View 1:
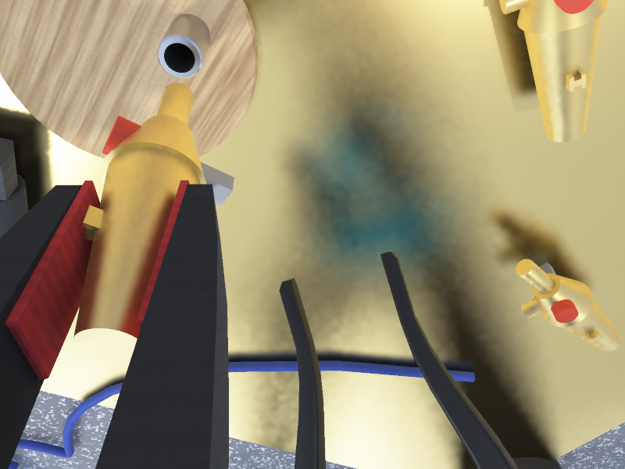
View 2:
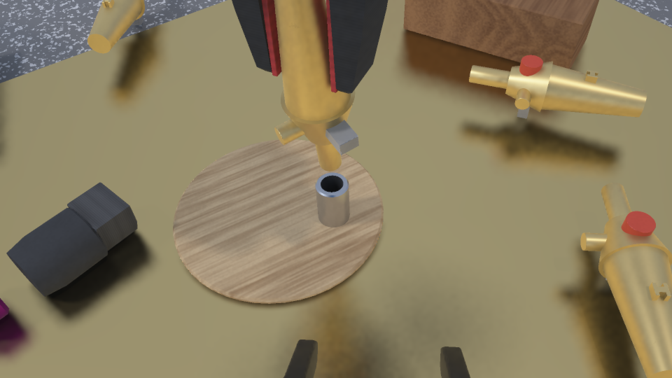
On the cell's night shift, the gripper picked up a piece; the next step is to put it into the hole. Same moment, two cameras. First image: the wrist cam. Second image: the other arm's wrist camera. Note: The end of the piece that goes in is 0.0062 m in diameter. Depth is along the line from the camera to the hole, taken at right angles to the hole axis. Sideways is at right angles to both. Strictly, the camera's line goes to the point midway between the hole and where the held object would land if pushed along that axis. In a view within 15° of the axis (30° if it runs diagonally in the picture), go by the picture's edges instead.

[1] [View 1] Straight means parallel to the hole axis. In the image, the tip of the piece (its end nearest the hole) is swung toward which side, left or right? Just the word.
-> left
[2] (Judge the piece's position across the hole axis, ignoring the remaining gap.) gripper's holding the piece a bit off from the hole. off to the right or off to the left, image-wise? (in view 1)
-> to the right
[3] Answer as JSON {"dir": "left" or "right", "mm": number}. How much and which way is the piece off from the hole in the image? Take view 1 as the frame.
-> {"dir": "right", "mm": 2.9}
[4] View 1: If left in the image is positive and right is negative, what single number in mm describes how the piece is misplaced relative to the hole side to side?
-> -2.9 mm
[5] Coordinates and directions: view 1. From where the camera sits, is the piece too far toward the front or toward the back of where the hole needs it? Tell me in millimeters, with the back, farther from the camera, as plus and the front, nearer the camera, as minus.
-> +1.7 mm
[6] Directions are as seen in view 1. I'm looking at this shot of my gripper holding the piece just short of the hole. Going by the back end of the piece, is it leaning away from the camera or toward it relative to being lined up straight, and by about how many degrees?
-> Away from the camera, 8°
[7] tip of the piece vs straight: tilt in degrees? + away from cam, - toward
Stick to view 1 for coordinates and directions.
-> -8°
